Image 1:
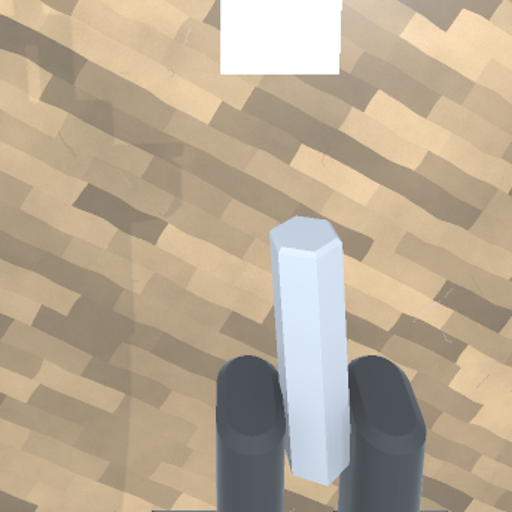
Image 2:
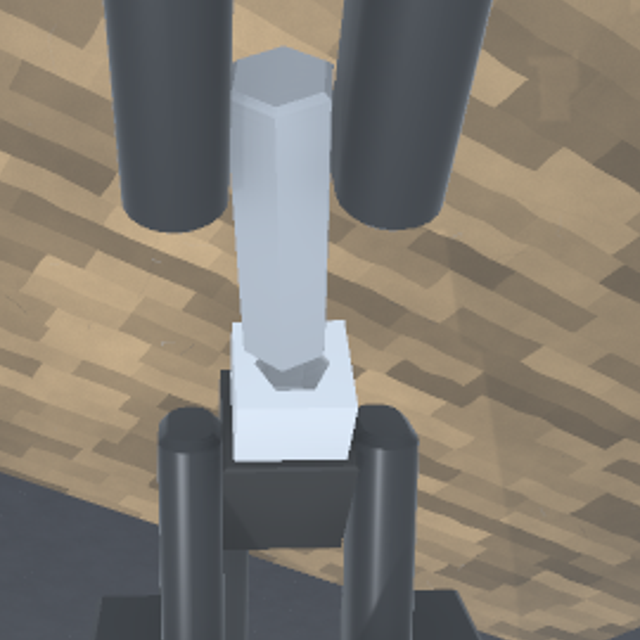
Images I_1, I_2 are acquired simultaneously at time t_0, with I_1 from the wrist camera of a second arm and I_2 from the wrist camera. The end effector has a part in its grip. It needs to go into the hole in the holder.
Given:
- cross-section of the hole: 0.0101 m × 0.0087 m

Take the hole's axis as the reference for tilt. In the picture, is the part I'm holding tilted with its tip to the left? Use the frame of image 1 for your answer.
Yes

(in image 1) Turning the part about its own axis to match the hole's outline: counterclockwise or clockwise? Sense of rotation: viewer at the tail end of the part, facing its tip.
Clockwise

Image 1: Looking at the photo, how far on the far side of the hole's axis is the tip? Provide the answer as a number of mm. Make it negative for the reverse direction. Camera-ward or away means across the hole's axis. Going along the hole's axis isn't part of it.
-10.9

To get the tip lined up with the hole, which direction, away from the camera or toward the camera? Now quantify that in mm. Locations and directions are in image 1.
Away, 10.9 mm
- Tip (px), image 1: [304, 232]
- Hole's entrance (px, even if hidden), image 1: [275, 59]
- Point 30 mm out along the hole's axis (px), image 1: [272, 249]
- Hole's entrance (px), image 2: [292, 363]
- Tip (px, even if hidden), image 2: [285, 337]
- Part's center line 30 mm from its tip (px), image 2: [280, 116]
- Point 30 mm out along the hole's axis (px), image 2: [311, 198]
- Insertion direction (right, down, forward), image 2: [0.00, 0.70, 0.71]
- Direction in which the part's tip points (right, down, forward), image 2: [0.07, 0.70, 0.71]
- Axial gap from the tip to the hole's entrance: 20.1 mm
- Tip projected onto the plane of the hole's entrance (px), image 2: [275, 438]
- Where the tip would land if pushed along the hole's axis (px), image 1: [308, 84]
